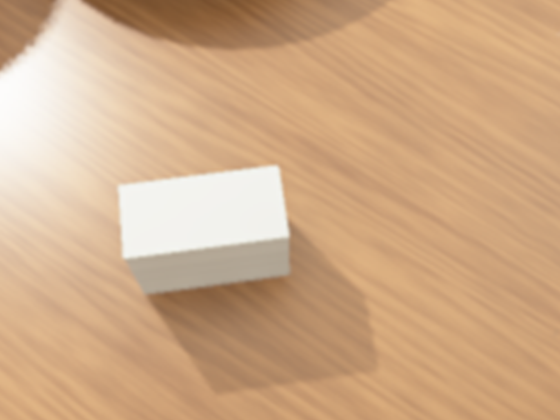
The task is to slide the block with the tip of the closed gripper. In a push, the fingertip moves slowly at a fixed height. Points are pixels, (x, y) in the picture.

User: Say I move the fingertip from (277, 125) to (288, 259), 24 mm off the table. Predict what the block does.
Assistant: It slides, and turns clockwise by about 65° (seen from above).
